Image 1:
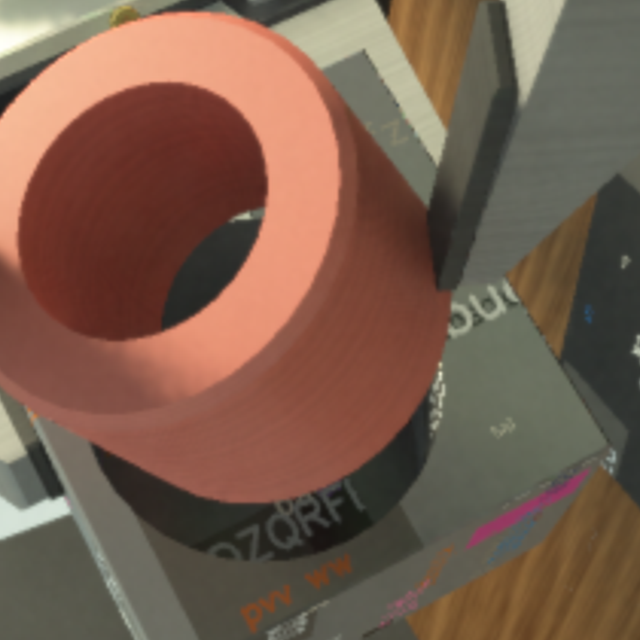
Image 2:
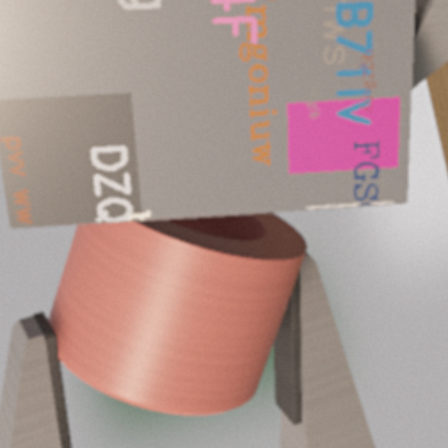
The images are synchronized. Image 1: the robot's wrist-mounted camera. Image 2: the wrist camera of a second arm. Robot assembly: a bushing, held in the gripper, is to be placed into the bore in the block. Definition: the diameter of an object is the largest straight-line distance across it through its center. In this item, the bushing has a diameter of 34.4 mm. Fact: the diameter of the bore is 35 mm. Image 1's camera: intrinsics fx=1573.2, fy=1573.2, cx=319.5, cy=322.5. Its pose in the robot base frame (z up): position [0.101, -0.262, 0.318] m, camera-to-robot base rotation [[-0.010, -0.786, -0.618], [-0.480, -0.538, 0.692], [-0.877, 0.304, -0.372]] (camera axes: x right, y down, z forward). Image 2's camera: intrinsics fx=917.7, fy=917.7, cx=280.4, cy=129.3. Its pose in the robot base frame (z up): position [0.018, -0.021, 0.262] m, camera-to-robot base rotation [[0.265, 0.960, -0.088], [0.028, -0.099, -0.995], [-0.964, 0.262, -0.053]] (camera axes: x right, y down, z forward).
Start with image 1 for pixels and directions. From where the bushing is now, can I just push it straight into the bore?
Not yet. Swing the bushing's back end 23 degrees right, pivoting on its leading end. Move the bushing 2.1 mm toward the camera. Then push it straight in.
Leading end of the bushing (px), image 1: (266, 314)
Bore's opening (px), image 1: (262, 383)
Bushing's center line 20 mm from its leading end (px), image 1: (168, 232)
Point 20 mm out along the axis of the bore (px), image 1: (264, 306)
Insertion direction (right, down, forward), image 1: [-0.04, 0.36, 0.93]
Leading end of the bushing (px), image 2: (201, 211)
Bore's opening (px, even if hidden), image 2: (187, 130)
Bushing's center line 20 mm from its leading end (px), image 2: (162, 328)
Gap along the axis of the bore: 12.7 mm
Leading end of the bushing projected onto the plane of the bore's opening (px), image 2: (196, 134)
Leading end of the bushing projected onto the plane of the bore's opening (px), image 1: (265, 362)

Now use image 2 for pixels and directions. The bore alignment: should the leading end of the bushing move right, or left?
Left

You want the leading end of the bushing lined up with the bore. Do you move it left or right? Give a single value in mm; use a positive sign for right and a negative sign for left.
-1.2

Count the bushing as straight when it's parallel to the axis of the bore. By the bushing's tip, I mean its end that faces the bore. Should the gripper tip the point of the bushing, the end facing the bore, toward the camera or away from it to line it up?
Toward the camera
